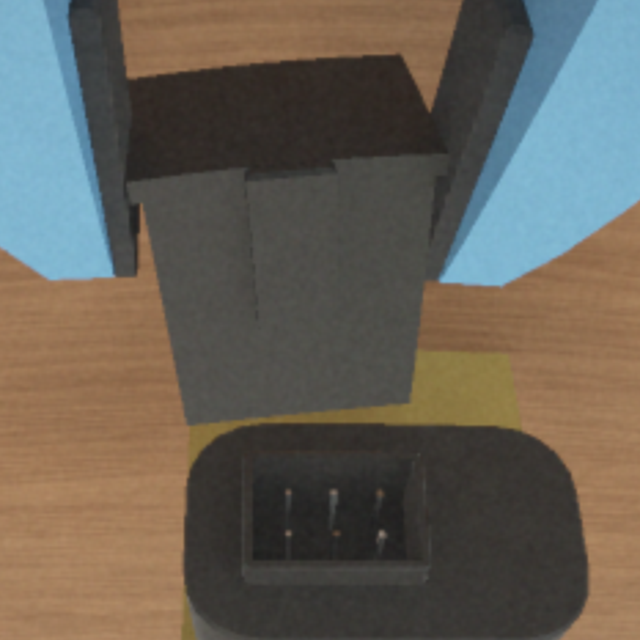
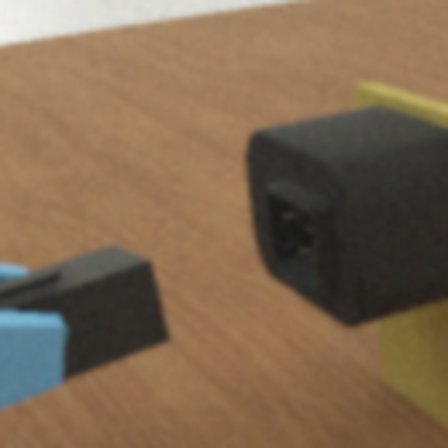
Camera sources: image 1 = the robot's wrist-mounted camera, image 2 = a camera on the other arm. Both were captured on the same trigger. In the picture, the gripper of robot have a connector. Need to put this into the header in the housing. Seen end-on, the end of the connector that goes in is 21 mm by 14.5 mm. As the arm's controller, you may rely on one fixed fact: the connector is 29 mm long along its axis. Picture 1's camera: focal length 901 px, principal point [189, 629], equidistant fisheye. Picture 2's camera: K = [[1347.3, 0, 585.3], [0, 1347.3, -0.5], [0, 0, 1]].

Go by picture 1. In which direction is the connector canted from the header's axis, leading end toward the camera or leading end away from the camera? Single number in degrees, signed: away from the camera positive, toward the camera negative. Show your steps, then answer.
Leading end at [289, 358]
20 mm back along its center line: [281, 198]
If it were straight, that would be at [290, 210]
The difference has a component of 12.2 px away from the camera
At about 8.15 px/mm, that's 12.2 / 8.15 = 1.5 mm
Its rear end leans asin(1.5 / 20) = 4° that way, so its leading end points toward the camera
Answer: -4

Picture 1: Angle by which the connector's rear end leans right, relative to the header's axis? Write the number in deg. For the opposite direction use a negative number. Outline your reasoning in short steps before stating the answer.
Leading end at [289, 358]
20 mm back along its center line: [281, 198]
If it were straight, that would be at [290, 210]
The difference has a component of 10.8 px left
At about 12.46 px/mm, that's 10.8 / 12.46 = 0.9 mm
Its rear end leans asin(0.9 / 20) = 3° that way, so its leading end points right
Answer: -3

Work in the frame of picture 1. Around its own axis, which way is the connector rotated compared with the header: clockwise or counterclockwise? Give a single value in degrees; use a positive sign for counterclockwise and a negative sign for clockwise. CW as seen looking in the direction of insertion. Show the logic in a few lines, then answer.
Across its leading end, its midline runs from [182, 370] to [395, 349]
Matched to the header, that would run from [182, 363] to [396, 357]
So it's rolled about 6° counterclockwise
Answer: 6

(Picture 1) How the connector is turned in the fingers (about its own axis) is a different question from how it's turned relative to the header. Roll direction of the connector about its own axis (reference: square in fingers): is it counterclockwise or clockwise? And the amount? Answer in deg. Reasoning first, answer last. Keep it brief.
Across its leading end, its midline runs from [182, 370] to [395, 349]
Square in the fingers, that would run from [182, 365] to [396, 355]
So it's rolled about 4° counterclockwise
Answer: Counterclockwise, 4°
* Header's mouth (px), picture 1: [335, 507]
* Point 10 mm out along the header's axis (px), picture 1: [340, 467]
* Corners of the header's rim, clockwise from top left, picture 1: [252, 458], [413, 458], [422, 560], [252, 560]
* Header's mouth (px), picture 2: [291, 239]
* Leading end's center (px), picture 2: [142, 290]
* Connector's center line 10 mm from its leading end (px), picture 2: [85, 310]
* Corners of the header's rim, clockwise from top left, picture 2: [266, 191], [310, 214], [317, 290], [274, 263]
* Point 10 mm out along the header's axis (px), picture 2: [241, 252]
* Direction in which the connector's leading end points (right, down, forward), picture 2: [0.79, -0.22, 0.57]
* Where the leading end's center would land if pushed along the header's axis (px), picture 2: [304, 248]
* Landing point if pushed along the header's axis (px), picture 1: [286, 506]
